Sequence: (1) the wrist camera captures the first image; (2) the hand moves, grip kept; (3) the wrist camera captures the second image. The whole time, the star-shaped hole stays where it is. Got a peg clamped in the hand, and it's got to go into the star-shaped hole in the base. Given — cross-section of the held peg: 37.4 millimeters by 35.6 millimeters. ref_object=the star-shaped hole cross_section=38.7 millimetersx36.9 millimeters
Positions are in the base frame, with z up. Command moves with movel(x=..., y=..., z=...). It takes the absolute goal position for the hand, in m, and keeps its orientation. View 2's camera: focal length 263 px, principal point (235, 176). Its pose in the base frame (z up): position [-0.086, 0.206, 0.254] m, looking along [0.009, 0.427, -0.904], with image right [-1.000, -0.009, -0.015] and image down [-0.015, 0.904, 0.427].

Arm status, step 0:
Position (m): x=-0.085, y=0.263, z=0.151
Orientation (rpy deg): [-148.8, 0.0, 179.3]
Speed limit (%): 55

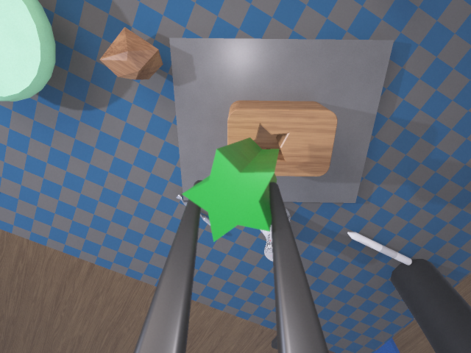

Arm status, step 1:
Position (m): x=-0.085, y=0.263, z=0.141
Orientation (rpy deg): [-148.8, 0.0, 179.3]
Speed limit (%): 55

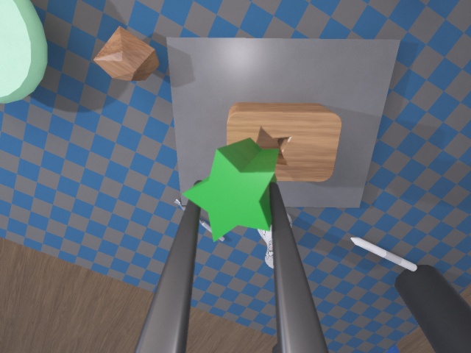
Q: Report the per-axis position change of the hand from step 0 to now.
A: x=0.000, y=0.000, z=-0.010

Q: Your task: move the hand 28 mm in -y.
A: movel(x=-0.085, y=0.235, z=0.141)
